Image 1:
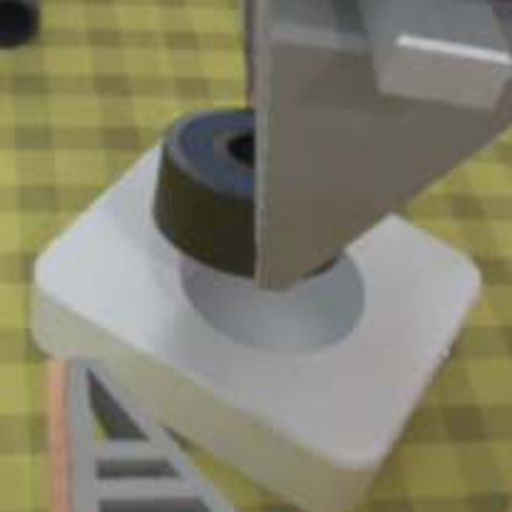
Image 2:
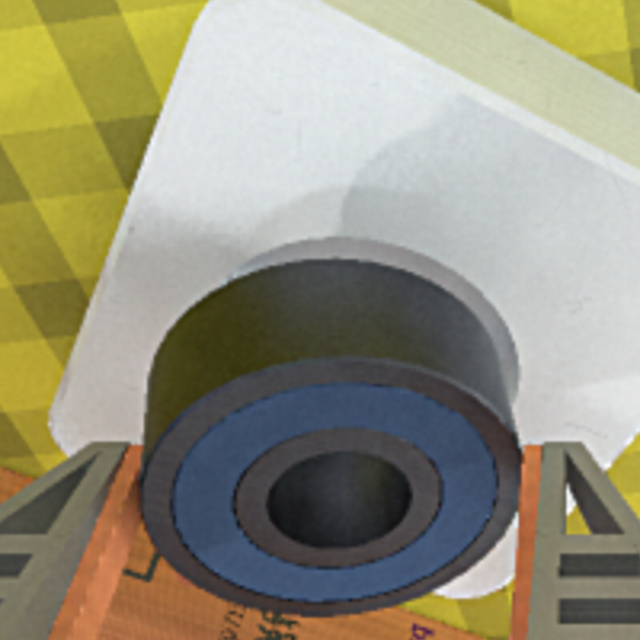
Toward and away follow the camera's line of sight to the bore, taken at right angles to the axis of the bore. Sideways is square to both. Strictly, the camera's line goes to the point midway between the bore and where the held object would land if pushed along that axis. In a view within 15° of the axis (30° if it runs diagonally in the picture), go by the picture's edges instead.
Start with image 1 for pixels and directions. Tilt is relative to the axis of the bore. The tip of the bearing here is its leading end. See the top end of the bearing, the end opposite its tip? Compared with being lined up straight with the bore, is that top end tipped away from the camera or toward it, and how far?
Away from the camera, 13 degrees.
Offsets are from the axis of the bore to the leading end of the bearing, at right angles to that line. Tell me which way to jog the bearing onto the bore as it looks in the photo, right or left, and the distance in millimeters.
Right, 6.5 millimeters
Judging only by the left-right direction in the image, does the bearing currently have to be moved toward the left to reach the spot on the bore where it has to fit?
No
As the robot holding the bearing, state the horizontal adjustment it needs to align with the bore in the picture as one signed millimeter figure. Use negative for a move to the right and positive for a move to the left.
-6.5 mm
